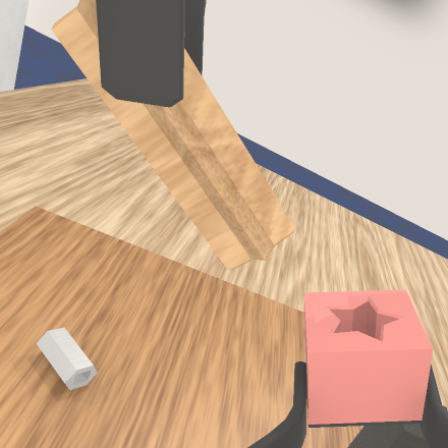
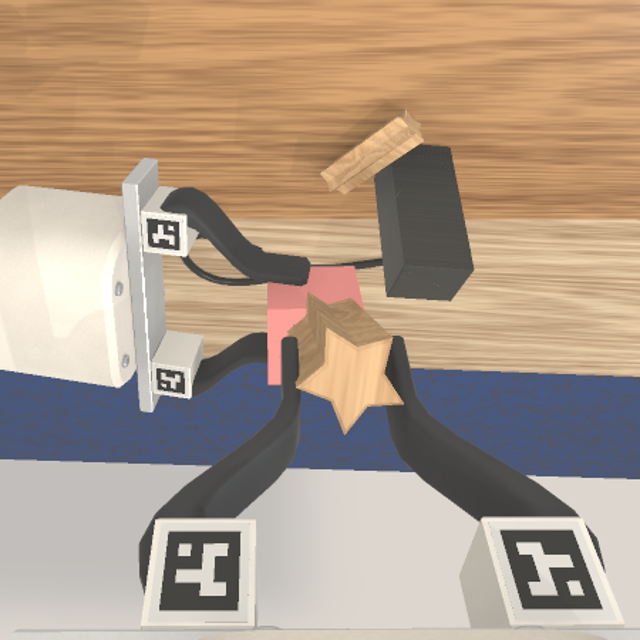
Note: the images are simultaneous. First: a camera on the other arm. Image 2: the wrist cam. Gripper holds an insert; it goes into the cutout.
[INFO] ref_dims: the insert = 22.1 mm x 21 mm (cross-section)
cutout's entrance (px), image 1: (362, 317)
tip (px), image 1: (262, 247)
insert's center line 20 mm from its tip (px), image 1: (221, 187)
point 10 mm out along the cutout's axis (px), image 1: (363, 289)
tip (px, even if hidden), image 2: (324, 324)
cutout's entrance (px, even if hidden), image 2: (314, 348)
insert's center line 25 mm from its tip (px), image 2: (332, 339)
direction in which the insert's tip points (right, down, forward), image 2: [0.01, 0.00, 1.00]
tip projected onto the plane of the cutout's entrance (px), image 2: (318, 280)
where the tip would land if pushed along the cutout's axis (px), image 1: (267, 319)
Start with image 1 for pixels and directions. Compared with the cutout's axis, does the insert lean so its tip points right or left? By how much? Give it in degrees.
29 degrees right
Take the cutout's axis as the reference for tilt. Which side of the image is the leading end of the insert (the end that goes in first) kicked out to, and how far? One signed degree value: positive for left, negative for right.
-29°
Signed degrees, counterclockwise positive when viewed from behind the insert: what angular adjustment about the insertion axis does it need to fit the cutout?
+9
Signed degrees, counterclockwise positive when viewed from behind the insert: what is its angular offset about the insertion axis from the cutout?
-9
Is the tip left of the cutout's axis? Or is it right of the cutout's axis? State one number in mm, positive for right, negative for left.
-29.6
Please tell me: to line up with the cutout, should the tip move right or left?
right
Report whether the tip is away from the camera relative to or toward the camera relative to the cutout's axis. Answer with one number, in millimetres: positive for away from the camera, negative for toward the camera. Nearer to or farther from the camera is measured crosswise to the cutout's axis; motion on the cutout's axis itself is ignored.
-0.7
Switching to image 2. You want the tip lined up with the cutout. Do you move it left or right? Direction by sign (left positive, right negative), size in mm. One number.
4.3
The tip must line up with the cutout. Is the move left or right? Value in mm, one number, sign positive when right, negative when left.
-4.3
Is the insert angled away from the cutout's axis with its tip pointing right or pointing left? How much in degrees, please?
3 degrees left
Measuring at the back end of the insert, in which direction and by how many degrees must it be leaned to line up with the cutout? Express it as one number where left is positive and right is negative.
+3°
